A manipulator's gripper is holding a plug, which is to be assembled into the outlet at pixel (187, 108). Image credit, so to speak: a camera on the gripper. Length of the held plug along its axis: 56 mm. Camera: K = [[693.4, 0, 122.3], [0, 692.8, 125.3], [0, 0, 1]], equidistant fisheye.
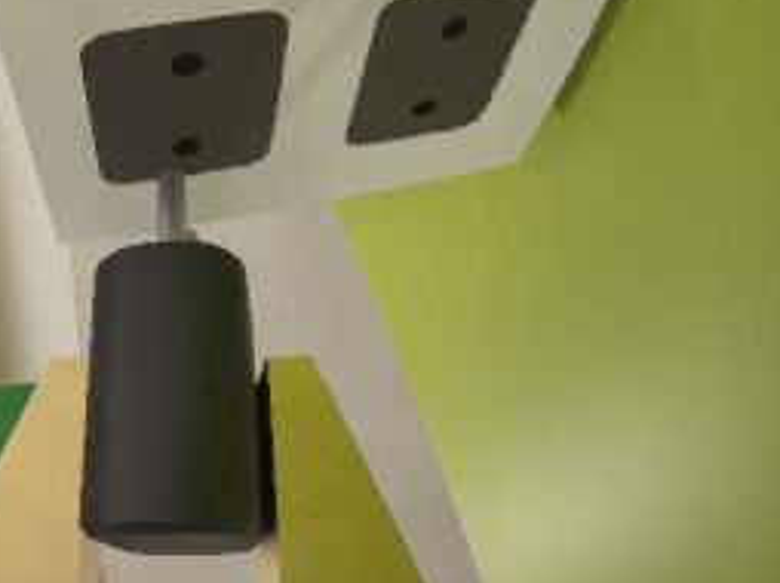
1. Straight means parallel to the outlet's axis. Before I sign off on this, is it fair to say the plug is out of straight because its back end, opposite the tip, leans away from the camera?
No

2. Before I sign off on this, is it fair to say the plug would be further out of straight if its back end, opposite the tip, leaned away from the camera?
No

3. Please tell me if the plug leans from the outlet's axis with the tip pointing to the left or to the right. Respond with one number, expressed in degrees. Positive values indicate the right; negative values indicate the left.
10

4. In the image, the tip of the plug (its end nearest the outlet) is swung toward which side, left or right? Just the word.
right

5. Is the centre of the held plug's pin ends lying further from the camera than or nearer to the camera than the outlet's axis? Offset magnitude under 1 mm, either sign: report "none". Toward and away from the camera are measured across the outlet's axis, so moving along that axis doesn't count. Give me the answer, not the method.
further

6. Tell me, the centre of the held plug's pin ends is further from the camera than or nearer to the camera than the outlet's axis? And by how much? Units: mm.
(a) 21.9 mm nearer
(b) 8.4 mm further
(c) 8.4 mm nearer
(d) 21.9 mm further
d

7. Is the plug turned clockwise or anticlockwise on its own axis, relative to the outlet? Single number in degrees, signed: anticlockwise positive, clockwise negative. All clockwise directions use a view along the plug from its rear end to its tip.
8

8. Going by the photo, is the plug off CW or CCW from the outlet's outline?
It's off 8° CCW.

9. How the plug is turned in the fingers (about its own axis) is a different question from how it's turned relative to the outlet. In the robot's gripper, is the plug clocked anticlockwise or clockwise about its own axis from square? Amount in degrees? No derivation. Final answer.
anticlockwise, 8°
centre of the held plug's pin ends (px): x=179, y=205
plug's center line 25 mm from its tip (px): x=180, y=341
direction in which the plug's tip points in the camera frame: [0.04, -0.77, 0.64]
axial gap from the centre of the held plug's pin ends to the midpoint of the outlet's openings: 2.9 mm
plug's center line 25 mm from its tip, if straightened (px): x=208, y=340
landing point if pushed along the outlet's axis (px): x=176, y=192
